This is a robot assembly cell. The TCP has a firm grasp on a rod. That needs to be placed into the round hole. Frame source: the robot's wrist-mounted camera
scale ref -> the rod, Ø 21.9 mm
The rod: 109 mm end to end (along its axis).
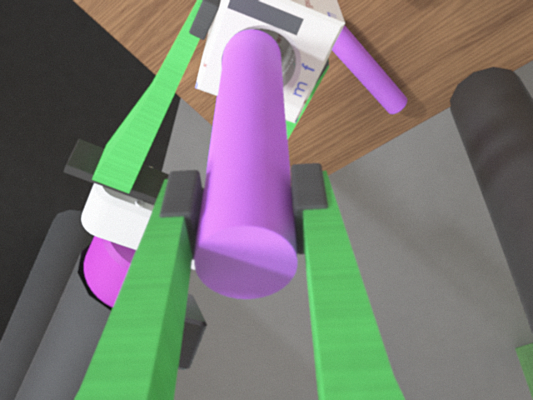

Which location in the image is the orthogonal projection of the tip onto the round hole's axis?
(261, 65)
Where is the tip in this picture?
(252, 58)
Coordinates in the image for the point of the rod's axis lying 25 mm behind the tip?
(251, 87)
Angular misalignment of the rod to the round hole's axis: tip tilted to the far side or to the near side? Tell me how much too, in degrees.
0°
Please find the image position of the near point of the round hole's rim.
(262, 30)
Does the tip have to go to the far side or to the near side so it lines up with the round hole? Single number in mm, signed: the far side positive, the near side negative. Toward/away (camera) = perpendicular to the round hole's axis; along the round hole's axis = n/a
2.8
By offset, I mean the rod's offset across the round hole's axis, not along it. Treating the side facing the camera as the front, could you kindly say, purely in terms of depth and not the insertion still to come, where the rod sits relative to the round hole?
In front of it
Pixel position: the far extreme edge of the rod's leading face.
(251, 84)
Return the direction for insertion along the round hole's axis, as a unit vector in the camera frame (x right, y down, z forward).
[0.00, -0.62, 0.78]
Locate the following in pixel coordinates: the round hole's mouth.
(261, 65)
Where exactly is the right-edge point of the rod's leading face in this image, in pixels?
(280, 59)
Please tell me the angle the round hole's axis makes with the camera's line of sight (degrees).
24
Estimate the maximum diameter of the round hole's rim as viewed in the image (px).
70
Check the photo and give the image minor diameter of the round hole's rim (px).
66
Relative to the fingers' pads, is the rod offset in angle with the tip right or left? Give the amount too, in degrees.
0°
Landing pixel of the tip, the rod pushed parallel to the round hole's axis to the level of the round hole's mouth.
(252, 57)
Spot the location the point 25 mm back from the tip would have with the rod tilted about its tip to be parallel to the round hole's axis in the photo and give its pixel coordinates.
(250, 87)
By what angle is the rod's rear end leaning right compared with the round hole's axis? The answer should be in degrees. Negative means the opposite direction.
0
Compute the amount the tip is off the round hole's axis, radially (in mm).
4.5
